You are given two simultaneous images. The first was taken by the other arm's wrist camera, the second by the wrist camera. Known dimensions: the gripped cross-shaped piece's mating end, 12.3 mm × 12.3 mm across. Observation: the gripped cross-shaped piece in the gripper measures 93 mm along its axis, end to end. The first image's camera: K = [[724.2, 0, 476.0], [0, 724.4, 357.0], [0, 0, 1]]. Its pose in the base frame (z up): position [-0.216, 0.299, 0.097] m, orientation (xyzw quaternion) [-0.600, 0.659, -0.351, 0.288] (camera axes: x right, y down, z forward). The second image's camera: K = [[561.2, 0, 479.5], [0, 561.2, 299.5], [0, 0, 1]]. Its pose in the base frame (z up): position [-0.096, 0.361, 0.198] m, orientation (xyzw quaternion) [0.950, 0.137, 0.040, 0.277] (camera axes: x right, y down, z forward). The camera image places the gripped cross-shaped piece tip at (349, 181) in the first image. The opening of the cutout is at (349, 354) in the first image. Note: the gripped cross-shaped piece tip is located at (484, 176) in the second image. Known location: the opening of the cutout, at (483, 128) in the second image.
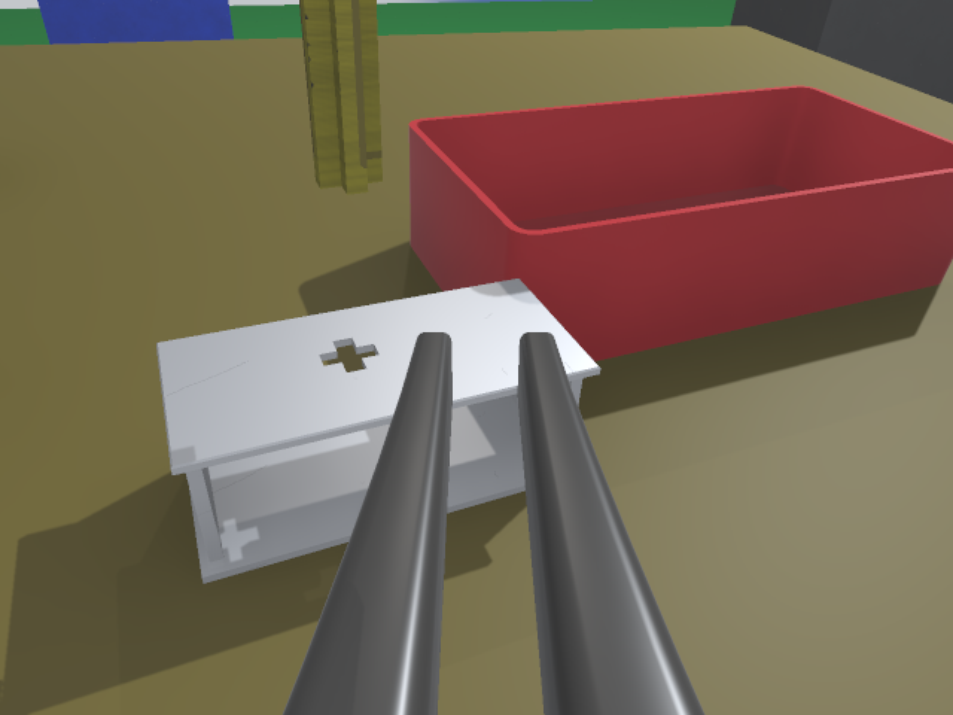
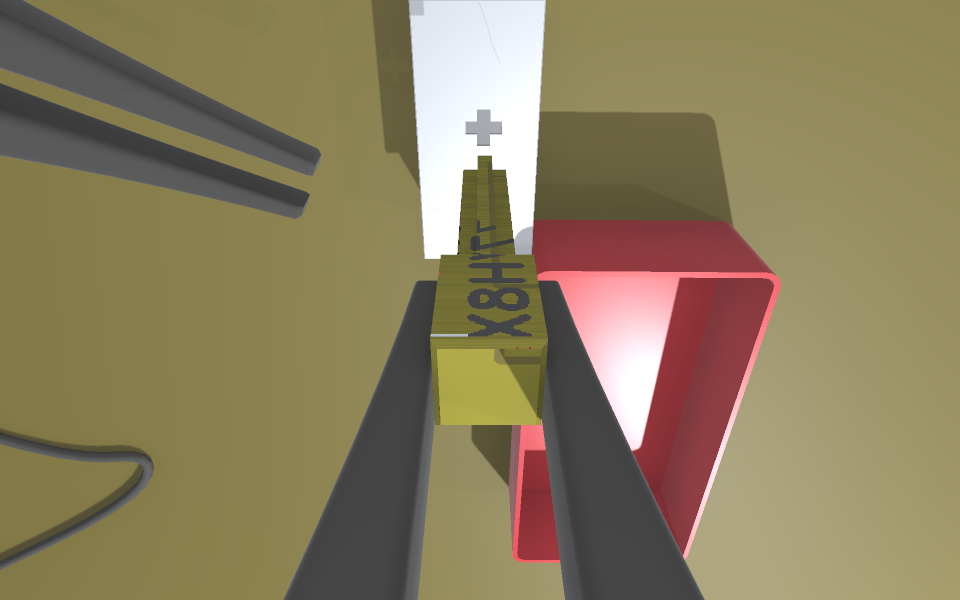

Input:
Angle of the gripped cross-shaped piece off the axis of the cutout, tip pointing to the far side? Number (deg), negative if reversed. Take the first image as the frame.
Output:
0
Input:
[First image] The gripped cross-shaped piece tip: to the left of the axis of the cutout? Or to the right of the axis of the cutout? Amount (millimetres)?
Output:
right, 2.5 mm
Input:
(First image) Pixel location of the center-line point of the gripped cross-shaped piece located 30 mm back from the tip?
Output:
(338, 14)
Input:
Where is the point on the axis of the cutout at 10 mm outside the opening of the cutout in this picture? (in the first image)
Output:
(346, 317)
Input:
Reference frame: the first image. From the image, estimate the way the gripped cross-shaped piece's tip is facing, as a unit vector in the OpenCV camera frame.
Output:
[-0.04, 0.81, 0.59]
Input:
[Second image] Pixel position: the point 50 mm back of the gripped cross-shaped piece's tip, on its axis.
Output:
(486, 257)
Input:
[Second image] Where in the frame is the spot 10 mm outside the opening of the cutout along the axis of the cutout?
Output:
(483, 136)
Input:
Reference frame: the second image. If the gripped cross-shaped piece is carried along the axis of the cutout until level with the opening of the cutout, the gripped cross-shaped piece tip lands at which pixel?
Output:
(483, 135)
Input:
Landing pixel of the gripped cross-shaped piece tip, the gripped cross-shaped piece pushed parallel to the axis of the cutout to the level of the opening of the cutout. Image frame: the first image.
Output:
(360, 352)
